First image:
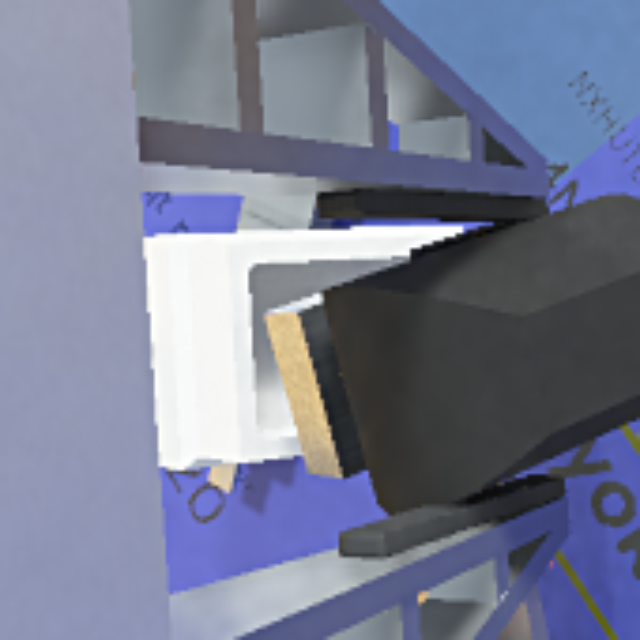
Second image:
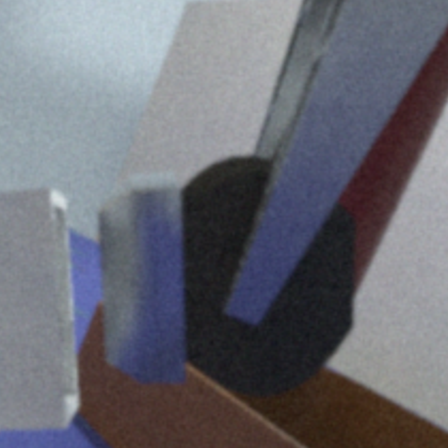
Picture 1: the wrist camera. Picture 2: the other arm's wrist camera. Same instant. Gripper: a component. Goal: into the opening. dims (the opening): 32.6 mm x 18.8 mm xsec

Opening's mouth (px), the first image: [382, 341]
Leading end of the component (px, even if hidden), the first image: [381, 348]
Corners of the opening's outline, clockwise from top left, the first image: [247, 263], [495, 252], [503, 411], [257, 440]
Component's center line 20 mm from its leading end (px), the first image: [495, 347]
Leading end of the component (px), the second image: [102, 278]
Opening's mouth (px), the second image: [65, 305]
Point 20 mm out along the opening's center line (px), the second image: [192, 298]
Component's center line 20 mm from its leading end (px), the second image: [233, 271]
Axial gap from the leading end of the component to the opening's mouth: 6.3 mm
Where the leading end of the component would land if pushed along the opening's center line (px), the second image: [63, 280]
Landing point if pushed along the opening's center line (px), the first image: [351, 348]
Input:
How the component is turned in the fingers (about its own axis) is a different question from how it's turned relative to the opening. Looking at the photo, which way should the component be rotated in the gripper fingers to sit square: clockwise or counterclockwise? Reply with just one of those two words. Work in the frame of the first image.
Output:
clockwise
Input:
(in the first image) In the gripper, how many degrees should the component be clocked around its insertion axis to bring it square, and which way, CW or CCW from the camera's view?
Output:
13° CW
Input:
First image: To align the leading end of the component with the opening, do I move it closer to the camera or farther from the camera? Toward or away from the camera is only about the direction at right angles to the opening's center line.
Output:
Farther
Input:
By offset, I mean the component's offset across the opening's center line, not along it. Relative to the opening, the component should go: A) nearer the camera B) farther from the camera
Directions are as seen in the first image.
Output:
B
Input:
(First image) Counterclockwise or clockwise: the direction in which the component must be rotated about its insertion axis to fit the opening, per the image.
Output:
clockwise
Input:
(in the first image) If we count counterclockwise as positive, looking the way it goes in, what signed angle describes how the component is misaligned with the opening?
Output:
13°
